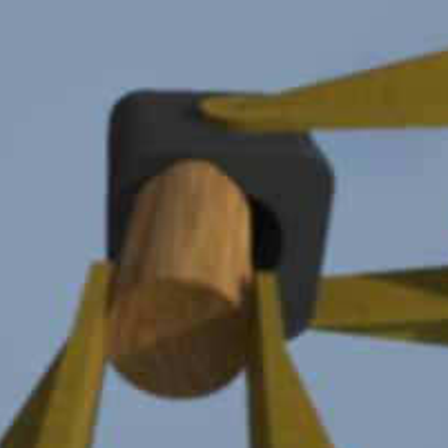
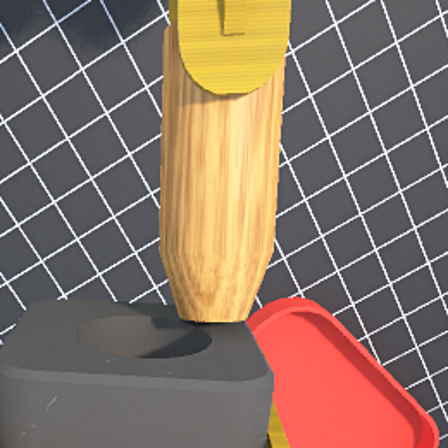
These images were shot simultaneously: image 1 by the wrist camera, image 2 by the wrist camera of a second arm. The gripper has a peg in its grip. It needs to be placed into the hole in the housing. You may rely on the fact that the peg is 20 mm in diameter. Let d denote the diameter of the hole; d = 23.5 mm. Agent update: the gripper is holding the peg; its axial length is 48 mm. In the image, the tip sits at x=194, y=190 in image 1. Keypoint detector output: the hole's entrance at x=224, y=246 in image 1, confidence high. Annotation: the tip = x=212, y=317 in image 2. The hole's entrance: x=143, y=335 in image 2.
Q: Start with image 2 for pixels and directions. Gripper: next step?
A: Tilt the peg's tail end 3 degrees right and 8 degrees towards the camera, pivoting on its tip. Move the peg 12.0 mm left and 7.8 mm towards the camera. Then slide it straight in.
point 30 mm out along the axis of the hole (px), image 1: x=248, y=330
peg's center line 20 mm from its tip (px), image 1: x=188, y=242
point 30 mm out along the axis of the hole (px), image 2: x=154, y=152
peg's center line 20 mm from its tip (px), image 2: x=217, y=203
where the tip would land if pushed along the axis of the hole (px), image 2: x=211, y=327
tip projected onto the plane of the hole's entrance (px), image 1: x=193, y=186

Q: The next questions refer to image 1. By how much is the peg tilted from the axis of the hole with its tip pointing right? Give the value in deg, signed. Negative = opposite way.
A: +9

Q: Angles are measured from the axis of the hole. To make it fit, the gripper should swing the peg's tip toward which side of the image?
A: Left
